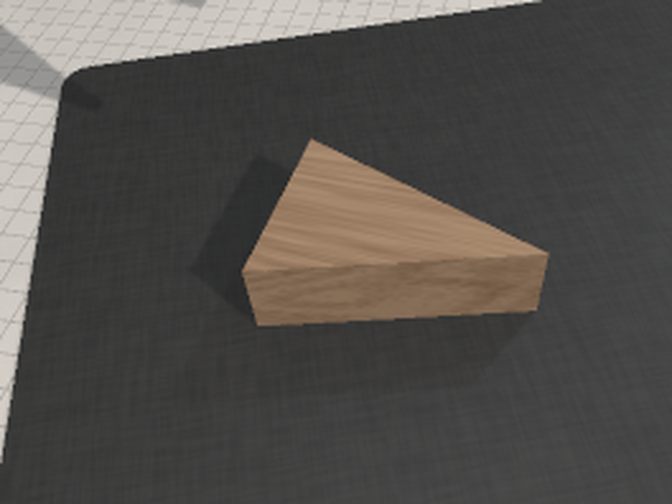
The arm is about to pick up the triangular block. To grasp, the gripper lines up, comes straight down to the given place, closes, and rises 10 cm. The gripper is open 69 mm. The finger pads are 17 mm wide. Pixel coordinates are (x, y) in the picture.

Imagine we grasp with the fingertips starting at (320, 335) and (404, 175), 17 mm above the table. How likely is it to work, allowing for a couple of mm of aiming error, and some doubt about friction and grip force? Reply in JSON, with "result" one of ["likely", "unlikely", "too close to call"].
{"result": "likely"}
